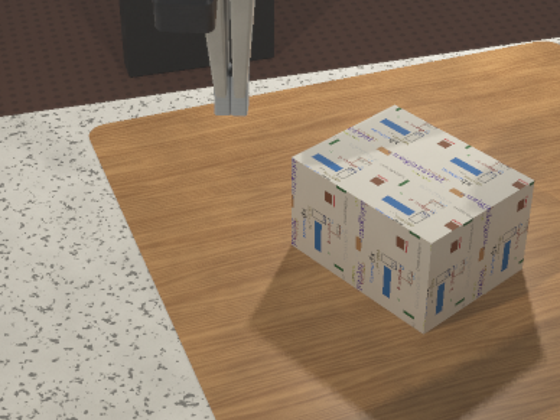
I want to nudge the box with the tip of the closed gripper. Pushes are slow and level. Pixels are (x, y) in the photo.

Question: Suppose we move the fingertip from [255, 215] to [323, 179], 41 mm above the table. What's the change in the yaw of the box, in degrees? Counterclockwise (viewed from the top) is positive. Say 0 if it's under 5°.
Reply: -22
